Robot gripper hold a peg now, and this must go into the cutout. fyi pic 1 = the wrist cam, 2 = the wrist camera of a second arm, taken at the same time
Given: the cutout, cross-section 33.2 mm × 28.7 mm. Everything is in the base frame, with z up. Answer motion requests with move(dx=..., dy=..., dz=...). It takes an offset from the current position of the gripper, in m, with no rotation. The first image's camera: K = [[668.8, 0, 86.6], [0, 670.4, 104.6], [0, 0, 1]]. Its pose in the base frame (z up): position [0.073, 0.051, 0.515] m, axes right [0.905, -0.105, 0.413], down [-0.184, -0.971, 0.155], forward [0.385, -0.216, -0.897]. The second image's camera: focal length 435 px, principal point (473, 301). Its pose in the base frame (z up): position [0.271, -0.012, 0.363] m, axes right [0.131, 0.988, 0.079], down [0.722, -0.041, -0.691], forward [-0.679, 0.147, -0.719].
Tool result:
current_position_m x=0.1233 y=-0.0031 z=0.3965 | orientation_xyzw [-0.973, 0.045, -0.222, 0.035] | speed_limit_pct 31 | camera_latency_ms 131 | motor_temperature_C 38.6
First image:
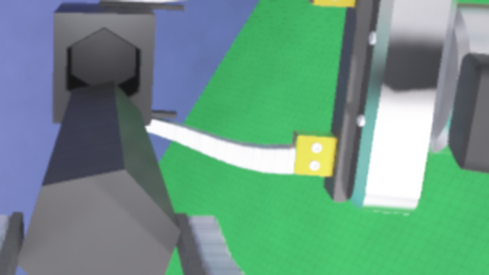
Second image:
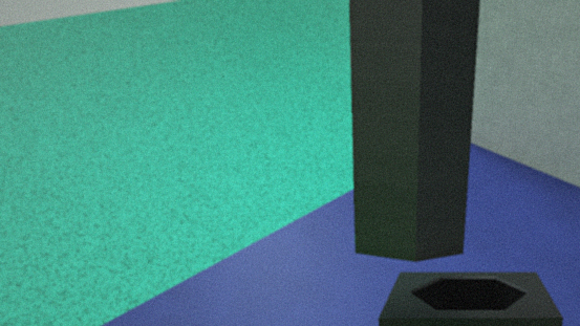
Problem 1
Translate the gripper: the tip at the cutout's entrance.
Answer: move(dx=0.0082, dy=0.0171, dz=-0.0104)
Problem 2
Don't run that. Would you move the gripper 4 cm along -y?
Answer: move(dx=0.0000, dy=-0.0400, dz=0.0000)
